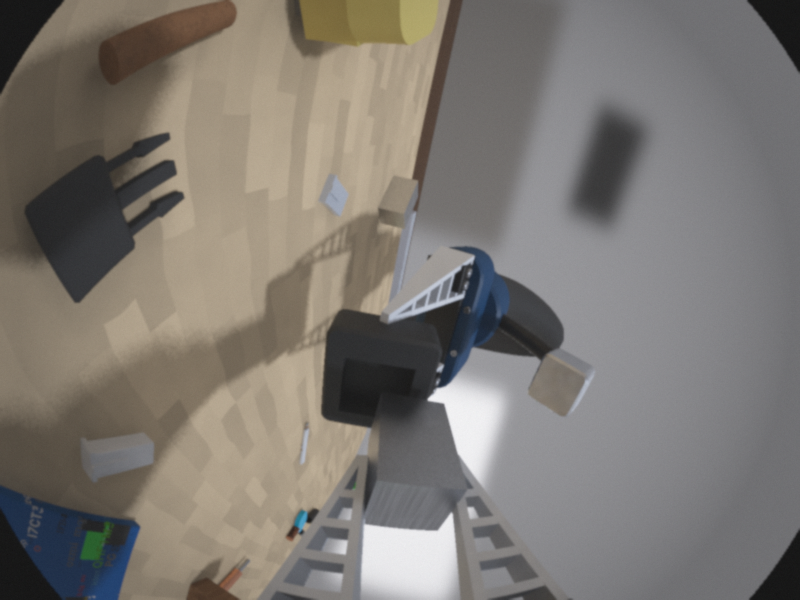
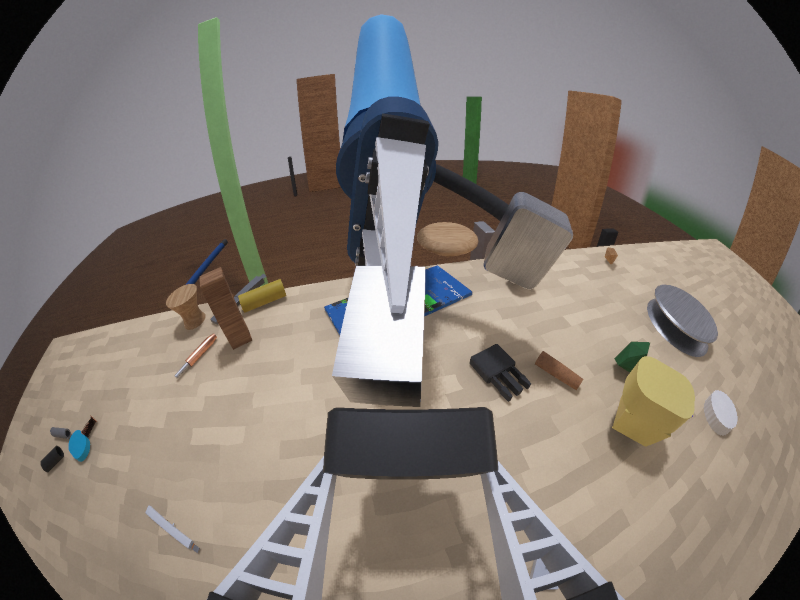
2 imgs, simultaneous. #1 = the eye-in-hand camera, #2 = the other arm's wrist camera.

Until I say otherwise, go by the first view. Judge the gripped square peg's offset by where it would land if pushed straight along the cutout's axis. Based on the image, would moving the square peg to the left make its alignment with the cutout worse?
No
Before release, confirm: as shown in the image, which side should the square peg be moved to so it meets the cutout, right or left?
Left
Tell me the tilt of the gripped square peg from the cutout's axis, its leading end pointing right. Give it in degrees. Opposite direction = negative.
-1
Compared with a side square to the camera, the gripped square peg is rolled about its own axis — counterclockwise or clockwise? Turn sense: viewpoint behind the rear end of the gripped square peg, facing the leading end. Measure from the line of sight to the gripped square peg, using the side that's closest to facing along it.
clockwise
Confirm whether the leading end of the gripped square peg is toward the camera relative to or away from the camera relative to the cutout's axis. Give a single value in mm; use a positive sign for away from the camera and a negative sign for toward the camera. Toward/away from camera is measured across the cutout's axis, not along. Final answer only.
10.2
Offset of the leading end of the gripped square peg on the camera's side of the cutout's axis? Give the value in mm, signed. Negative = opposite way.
-10.2
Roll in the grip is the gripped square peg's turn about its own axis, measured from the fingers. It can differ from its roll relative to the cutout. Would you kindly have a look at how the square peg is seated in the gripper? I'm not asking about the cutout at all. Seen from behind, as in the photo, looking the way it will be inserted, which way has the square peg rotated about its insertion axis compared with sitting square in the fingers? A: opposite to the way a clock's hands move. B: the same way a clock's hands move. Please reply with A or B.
B
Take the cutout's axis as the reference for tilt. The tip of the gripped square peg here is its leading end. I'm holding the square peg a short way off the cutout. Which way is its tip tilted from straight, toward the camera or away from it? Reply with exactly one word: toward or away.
away
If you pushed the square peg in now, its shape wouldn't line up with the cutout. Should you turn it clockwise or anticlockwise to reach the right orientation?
Turn it anticlockwise.
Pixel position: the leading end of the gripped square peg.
[405, 421]
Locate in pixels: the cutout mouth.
[374, 392]
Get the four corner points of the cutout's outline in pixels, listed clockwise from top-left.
[344, 357], [416, 369], [402, 421], [338, 410]
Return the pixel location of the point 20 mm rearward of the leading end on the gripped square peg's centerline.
[407, 454]
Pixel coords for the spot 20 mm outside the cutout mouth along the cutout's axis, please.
[371, 423]
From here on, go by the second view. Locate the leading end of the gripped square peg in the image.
[380, 394]
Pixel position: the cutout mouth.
[404, 425]
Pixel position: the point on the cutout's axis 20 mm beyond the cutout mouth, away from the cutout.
[404, 376]
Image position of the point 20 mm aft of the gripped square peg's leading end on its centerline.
[386, 342]
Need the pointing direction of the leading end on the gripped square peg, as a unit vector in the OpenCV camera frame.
[-0.06, 0.79, -0.61]
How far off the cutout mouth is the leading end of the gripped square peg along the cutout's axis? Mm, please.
7.4 mm
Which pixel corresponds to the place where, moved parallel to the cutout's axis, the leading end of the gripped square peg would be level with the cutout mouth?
[380, 415]
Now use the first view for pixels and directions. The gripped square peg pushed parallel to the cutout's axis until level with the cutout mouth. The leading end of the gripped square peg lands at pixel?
[404, 410]
